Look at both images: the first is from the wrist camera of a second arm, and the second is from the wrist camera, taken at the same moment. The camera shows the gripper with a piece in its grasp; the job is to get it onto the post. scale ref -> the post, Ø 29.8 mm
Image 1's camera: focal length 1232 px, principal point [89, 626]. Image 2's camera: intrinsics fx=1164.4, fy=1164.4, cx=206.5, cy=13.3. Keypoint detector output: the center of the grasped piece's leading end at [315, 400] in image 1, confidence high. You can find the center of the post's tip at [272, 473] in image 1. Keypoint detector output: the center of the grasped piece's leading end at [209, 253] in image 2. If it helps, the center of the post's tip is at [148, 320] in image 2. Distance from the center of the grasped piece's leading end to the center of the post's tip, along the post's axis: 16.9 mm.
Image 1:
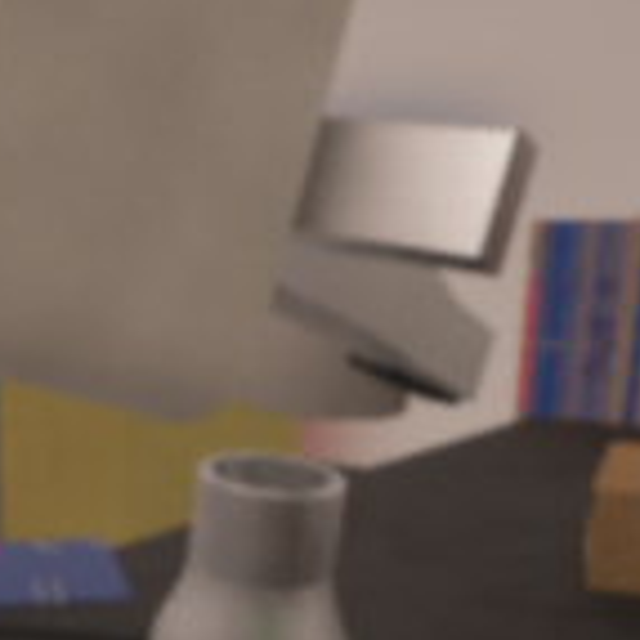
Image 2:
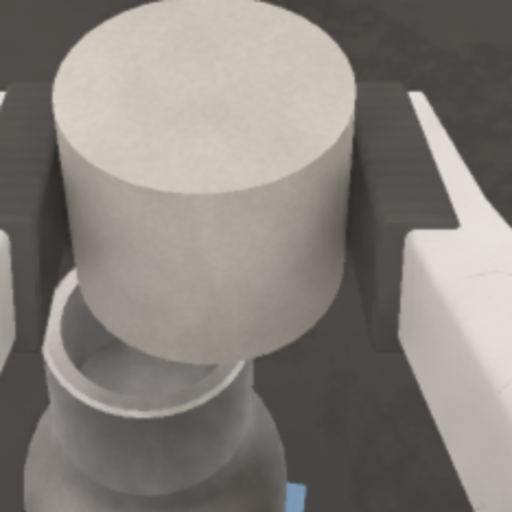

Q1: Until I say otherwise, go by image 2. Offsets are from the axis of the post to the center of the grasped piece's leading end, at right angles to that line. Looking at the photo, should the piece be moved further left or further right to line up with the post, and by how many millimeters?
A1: Further left, 8.5 mm
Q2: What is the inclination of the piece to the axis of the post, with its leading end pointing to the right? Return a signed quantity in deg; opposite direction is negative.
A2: 1
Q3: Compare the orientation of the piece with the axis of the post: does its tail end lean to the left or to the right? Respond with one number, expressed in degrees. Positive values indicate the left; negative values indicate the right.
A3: 1
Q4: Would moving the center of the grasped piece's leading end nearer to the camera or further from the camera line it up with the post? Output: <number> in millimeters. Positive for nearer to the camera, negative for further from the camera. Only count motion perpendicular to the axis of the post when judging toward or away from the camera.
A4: -2.7
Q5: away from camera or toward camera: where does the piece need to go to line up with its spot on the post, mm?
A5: away from camera, 2.7 mm
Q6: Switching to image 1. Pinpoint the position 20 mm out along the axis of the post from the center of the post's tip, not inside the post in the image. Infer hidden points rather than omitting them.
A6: [285, 374]
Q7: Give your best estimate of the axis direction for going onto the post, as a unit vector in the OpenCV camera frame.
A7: [-0.07, 0.91, 0.40]
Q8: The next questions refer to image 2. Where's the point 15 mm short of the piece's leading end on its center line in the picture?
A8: [206, 169]
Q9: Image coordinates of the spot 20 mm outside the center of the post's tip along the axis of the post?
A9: [143, 223]
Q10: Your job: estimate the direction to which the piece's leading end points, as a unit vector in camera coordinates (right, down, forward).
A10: [0.02, 0.80, 0.60]
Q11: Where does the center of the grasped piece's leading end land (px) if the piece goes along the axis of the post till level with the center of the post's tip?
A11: [209, 334]
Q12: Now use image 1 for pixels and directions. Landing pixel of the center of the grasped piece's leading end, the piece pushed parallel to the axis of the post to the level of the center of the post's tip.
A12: [303, 485]
